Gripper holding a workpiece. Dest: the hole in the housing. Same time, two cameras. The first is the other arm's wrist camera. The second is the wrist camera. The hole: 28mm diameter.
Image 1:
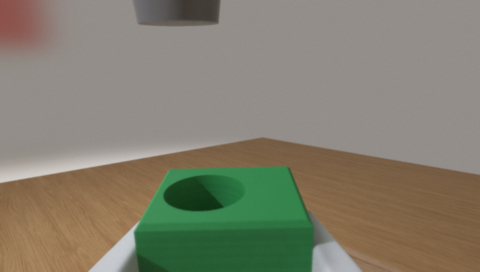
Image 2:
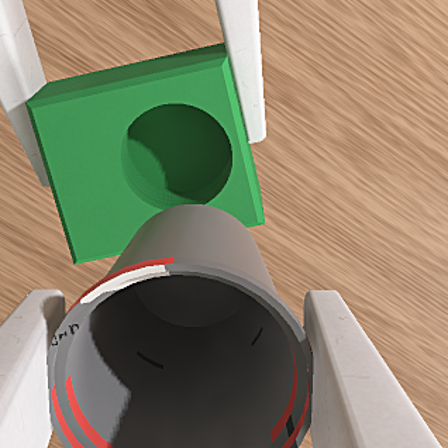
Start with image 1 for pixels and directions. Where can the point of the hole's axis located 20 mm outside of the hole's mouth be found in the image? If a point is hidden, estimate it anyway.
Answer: (201, 134)

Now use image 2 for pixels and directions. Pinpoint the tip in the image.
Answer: (193, 267)

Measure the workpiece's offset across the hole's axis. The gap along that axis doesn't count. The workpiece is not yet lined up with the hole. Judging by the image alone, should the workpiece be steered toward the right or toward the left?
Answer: Toward the left

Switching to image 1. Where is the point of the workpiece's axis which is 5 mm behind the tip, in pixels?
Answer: (177, 6)

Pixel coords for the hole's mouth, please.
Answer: (204, 190)

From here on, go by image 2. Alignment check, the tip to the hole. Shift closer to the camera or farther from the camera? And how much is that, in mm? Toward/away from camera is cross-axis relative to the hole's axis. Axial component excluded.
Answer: closer, 3 mm

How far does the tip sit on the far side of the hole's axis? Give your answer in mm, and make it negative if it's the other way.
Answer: 3

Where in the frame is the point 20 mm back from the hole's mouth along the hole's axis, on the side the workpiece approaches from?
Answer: (170, 185)

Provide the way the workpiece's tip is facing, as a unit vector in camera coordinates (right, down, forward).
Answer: [0.00, -0.25, 0.97]

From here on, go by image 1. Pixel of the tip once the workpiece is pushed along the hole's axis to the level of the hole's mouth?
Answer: (191, 184)

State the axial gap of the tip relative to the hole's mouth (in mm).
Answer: 54 mm

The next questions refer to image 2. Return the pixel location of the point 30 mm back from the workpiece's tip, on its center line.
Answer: (183, 359)

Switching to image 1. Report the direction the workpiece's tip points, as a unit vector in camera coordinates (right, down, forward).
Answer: [0.02, 0.96, 0.29]

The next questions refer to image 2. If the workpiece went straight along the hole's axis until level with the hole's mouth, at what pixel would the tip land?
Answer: (202, 172)

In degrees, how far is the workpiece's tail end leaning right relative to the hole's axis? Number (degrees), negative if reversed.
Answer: 0

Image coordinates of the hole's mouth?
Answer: (176, 158)

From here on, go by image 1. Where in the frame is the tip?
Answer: (179, 23)

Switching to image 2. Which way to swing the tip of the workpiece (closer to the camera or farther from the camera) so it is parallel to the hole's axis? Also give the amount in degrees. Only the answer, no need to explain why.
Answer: 0°

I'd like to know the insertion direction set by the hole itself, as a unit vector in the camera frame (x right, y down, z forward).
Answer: [0.00, -0.25, 0.97]

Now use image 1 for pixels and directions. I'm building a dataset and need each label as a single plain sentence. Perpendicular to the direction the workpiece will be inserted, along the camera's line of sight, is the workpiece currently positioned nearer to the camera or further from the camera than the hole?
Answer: It is positioned further from the camera.

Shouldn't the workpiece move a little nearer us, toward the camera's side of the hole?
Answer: Yes
